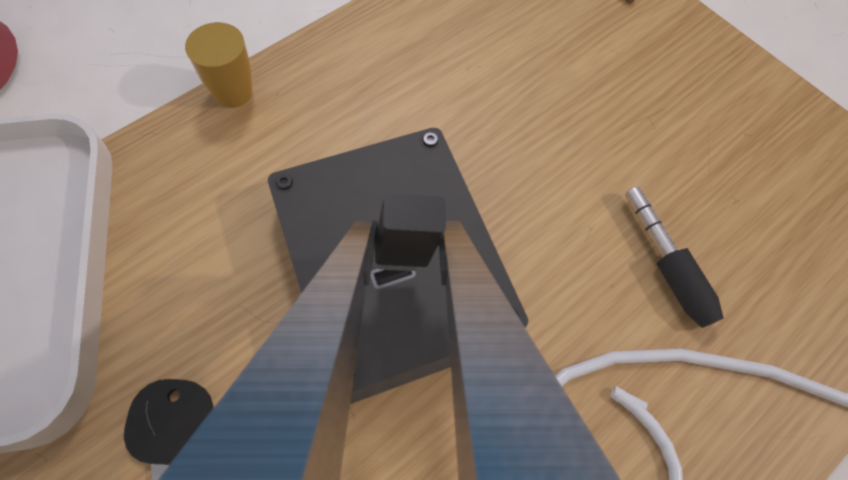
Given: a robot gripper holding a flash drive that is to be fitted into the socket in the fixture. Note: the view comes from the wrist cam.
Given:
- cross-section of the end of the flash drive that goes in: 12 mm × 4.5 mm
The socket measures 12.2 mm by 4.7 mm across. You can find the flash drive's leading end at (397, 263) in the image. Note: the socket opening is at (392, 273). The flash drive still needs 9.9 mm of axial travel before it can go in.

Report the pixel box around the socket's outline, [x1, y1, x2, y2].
[372, 261, 412, 286]

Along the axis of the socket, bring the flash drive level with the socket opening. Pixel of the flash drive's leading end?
(397, 275)

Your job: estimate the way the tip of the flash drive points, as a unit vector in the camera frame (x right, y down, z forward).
[-0.14, 0.35, 0.93]

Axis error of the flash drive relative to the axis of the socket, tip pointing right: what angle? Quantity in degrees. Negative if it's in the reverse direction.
-6

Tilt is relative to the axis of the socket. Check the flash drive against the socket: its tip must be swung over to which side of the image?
Right

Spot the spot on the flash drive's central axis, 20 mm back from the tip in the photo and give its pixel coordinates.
(405, 241)

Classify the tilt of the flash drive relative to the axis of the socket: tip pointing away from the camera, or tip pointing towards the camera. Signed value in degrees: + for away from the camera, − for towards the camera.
4

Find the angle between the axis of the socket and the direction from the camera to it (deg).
21

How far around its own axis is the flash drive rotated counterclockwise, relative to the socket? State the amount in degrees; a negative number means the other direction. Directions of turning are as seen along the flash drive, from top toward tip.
-20

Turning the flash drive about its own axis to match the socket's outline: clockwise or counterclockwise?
Counterclockwise
